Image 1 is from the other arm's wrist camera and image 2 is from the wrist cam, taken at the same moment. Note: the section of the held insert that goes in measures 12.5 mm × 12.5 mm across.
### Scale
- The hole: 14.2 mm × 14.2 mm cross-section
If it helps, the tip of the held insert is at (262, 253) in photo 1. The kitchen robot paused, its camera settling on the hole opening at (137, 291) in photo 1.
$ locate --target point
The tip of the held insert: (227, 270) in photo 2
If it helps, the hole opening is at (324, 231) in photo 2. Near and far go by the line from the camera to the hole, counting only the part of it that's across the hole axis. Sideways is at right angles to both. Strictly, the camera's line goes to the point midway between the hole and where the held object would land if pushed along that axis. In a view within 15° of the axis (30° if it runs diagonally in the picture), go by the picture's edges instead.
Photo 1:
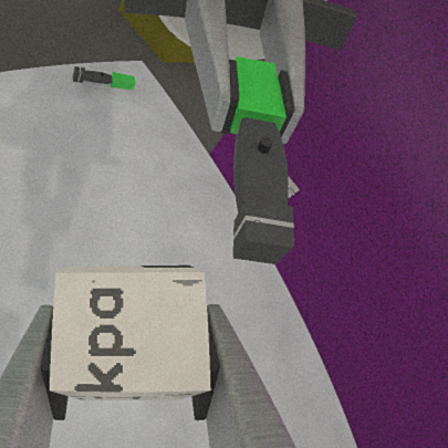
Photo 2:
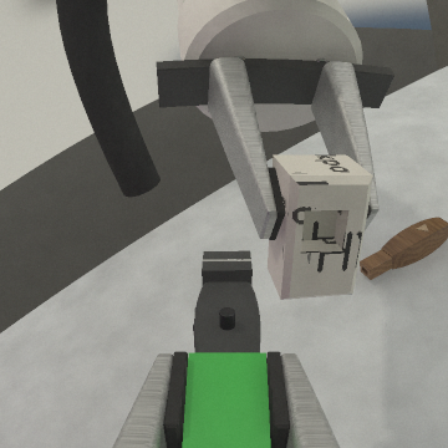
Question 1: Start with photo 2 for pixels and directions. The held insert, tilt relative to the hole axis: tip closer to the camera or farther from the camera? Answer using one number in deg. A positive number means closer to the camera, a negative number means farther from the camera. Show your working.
Tip at (227, 270)
50 mm back along its center line: (226, 406)
If it were straight, that would be at (264, 411)
The difference has a component of 18.1 px closer to the camera
At about 3.59 px/mm, that's 18.1 / 3.59 = 5.0 mm
Its back end leans asin(5.0 / 50) = 6° that way, so its tip points farther from the camera
Answer: -6
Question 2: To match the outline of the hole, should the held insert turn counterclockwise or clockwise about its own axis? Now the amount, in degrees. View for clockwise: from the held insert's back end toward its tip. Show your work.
Across its tip, its midline runs from (205, 270) to (248, 270)
Matched to the hole, that would run from (205, 270) to (248, 270)
So it's rolled about 0°
Answer: 0°
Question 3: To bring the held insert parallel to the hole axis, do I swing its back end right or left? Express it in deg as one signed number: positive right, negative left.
6
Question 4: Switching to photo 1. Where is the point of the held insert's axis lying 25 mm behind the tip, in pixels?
(260, 170)
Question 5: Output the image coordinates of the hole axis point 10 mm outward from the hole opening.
(136, 249)
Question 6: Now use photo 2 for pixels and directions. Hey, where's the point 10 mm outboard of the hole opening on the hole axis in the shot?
(336, 247)
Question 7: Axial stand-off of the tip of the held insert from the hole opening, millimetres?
11.1 mm
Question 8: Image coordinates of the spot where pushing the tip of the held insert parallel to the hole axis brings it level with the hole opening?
(221, 250)
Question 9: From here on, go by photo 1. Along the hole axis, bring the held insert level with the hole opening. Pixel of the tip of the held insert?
(267, 296)
